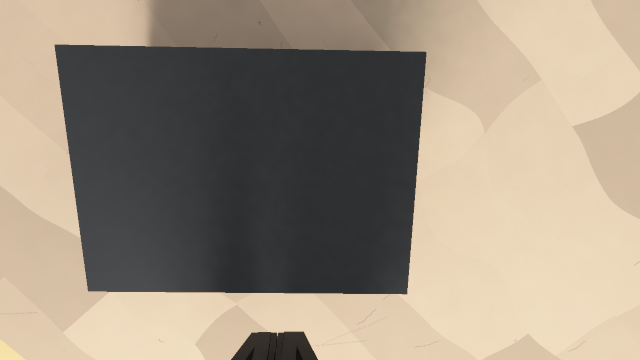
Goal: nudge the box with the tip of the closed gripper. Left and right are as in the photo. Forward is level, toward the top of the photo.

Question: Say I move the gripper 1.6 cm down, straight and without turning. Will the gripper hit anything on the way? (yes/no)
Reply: no

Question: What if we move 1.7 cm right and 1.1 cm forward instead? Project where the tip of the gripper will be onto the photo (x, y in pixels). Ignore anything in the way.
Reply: (347, 314)
